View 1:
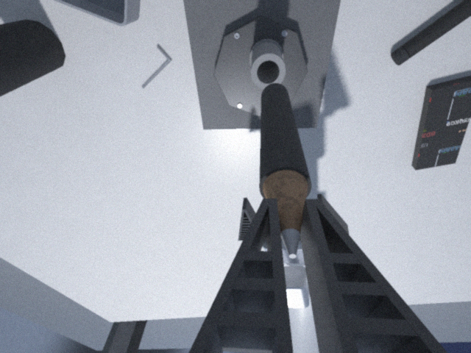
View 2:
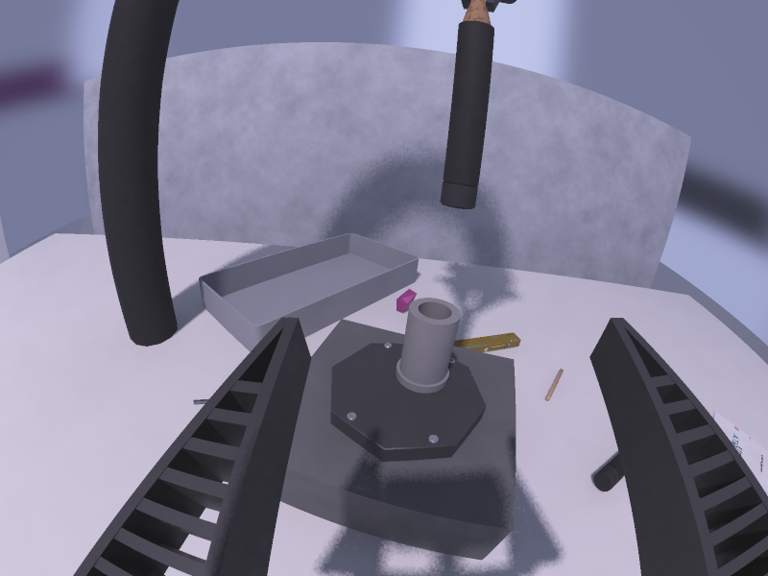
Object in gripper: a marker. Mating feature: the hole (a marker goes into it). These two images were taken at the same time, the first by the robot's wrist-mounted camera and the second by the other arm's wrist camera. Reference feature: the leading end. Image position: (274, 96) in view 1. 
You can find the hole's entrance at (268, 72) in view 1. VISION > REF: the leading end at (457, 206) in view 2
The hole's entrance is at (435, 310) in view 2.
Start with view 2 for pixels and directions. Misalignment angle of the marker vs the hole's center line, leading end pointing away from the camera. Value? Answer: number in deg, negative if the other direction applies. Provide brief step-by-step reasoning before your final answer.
If it were straight, the marker would be seen about 79° from end-on
It's seen about 82° from end-on
Its rear end leans 82 - 79 = 3° further from the camera, so its leading end points nearer to the camera
Final answer: -3
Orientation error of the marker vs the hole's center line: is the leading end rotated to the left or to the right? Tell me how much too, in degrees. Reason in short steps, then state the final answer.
Leading end at (457, 206)
50 mm back along its center line: (469, 107)
If it were straight, that would be at (472, 107)
The difference has a component of 2.6 px to the left
At about 2.09 px/mm, that's 2.6 / 2.09 = 1.2 mm
Its rear end leans asin(1.2 / 50) = 1° that way, so its leading end points to the right
Final answer: right, 1°
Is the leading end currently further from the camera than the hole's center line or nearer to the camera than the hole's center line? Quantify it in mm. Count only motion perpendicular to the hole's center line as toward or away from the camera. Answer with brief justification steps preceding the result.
View 2: leading end at (457, 206), hole at (435, 310)
View 1: leading end at (274, 96), hole at (268, 72)
Let g be the gap along the axis, d the offset away from view 2's camera, and s the offset to the right in view 2
s ≈ 1.8 mm
In view 2 it looks 53.1 mm out along the axis: 0.87 g + 0.49 d = 53.1
In view 1 it looks 15.1 mm out along the axis: 0.29 g - 0.95 d + 0.11 s = 15.1
Solving: g = 59.6 mm, d = 2.5 mm
Final answer: further, 2.5 mm
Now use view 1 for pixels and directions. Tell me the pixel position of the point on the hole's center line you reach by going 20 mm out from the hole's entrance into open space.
(269, 80)
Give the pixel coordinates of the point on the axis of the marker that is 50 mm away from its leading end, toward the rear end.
(278, 130)
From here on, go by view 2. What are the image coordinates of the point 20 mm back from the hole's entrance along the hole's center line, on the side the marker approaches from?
(441, 278)
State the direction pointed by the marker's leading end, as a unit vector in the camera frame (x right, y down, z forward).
[-0.09, 0.91, 0.40]
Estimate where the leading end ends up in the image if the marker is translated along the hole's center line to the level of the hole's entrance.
(438, 308)
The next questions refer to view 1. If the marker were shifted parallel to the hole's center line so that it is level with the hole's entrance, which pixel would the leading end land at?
(270, 69)
